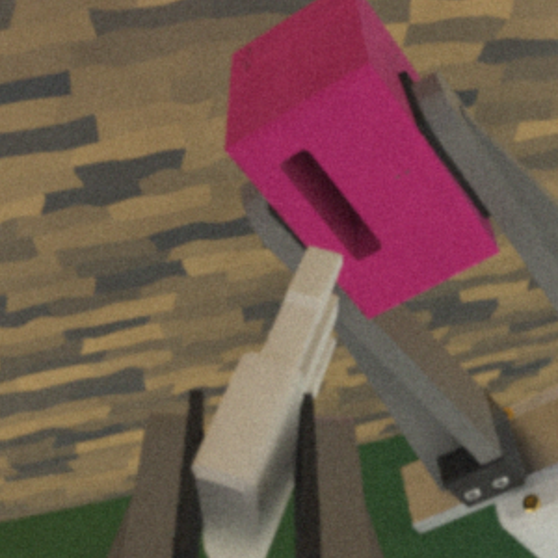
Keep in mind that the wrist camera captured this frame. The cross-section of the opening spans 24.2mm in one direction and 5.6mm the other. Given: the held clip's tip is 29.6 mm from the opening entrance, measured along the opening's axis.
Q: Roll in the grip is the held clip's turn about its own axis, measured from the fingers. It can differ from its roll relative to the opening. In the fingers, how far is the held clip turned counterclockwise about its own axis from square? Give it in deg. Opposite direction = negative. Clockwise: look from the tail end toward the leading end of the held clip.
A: 2
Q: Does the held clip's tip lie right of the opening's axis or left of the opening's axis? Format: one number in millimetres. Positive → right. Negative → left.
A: -2.7
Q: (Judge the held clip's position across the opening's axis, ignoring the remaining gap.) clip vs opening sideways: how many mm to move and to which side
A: 2.7 mm, right
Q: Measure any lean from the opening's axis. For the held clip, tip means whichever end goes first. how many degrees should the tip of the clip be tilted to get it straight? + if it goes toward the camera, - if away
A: -11°
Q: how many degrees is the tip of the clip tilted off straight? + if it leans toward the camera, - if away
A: +11°
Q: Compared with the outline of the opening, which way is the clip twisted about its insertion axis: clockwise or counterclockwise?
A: It's twisted clockwise.
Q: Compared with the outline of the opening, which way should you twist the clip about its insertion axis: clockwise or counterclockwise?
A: Twist it counterclockwise.
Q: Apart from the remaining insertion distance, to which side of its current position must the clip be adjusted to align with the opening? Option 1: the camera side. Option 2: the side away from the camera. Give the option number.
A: 2
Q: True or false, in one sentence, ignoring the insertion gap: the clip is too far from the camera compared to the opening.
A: False, it is not too far from the camera.
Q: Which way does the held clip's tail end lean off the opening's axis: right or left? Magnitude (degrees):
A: left, 21°
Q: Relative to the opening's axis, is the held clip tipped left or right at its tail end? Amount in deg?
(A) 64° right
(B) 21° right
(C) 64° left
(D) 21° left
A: D
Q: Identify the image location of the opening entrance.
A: (332, 207)
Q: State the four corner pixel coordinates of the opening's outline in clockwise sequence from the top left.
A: (277, 164), (306, 147), (385, 247), (357, 262)
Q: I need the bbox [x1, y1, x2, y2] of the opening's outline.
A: [277, 147, 385, 262]
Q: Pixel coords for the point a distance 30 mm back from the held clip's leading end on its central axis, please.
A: (245, 483)
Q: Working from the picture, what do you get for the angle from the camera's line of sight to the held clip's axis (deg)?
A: 54°
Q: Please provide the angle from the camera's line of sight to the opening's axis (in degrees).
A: 34°
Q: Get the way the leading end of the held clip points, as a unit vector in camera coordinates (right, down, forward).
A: [0.35, -0.78, 0.51]
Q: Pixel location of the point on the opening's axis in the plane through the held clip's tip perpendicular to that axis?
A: (343, 323)
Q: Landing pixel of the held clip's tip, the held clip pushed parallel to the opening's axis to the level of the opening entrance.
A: (314, 184)
